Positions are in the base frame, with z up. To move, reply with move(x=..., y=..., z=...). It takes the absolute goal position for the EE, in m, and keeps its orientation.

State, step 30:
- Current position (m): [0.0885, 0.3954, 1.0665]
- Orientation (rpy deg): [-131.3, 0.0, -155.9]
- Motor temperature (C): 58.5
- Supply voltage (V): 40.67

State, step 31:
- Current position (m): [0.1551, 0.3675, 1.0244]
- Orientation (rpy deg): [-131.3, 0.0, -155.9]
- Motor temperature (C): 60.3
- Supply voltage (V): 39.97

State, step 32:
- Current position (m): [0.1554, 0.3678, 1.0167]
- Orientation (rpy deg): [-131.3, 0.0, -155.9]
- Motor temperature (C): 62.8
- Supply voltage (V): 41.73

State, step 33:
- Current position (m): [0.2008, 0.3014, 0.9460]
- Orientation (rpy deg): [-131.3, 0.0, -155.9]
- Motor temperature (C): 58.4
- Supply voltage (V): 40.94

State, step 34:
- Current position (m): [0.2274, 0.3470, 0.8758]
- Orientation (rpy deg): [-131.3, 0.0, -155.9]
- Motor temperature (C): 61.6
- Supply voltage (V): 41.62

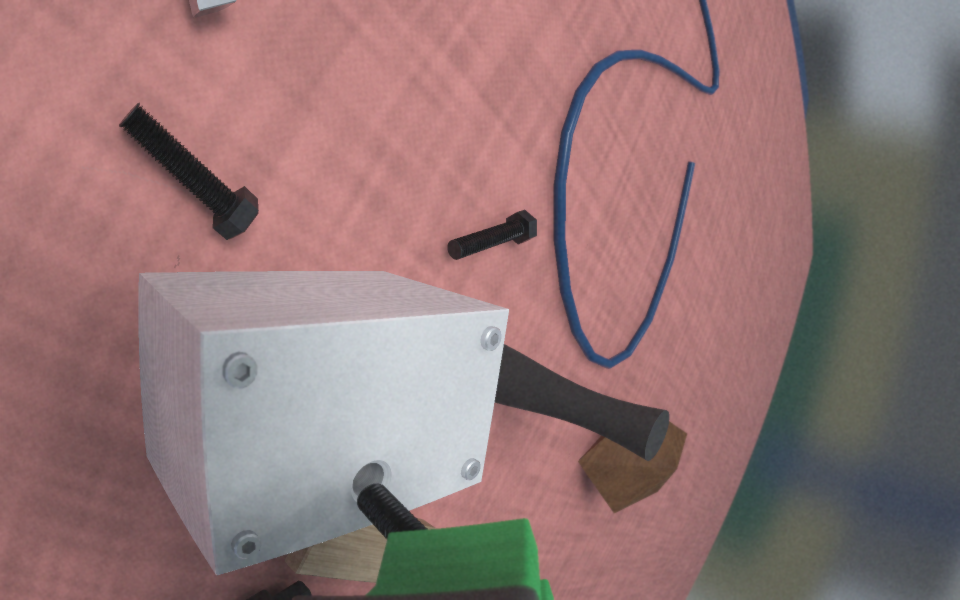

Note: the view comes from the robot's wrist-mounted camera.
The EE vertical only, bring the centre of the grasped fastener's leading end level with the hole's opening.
move(x=0.2274, y=0.3470, z=0.8710)
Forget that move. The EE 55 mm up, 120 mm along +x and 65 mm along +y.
move(x=0.3474, y=0.4120, z=0.9308)
